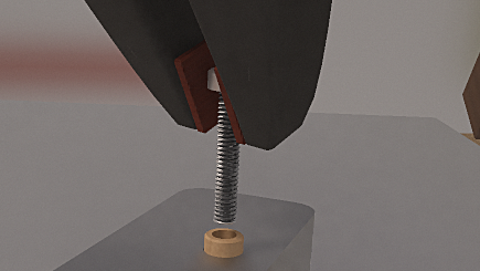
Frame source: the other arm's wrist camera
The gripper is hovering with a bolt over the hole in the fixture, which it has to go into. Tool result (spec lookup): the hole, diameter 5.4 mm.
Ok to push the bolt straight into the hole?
Yes. It's lined up and straight, so guide it straight in.
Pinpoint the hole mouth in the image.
[224, 234]
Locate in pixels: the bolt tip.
[224, 220]
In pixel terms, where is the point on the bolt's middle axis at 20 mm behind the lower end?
[229, 128]
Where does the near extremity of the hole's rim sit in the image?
[224, 238]
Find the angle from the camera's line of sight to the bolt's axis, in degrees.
71°
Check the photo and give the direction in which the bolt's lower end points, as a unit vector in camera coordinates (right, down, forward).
[-0.04, 0.95, 0.30]
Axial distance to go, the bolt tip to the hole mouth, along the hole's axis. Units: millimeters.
3.0 mm
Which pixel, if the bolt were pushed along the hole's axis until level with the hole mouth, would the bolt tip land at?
[224, 234]
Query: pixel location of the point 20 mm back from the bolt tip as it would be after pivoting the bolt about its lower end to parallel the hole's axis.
[229, 128]
